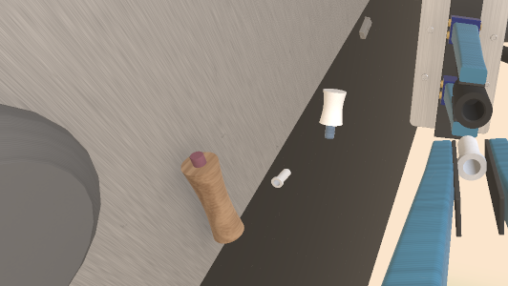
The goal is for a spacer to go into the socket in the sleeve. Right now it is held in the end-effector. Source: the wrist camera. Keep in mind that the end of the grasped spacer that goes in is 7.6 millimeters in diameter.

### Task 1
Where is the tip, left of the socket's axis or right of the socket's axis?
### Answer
Left
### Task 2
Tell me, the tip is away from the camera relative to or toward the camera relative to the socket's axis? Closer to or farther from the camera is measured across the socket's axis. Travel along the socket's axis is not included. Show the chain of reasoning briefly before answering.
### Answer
Tip at (467, 144), socket at (473, 110)
Gap along the axis ≈ 19.7 mm
Pushed straight in, it lands at (464, 126)
Its miss has a component of 13.2 px away from the camera
Scale that way ≈ 2.24 px/mm
Offset = 13.2 / 2.24 = 5.9 mm
So: Away
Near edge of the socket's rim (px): (471, 100)
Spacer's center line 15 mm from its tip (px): (471, 164)
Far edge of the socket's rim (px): (475, 120)
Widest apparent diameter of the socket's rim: 22 px
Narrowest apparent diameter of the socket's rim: 21 px
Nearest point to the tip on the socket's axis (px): (477, 127)
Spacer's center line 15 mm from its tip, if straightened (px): (470, 162)
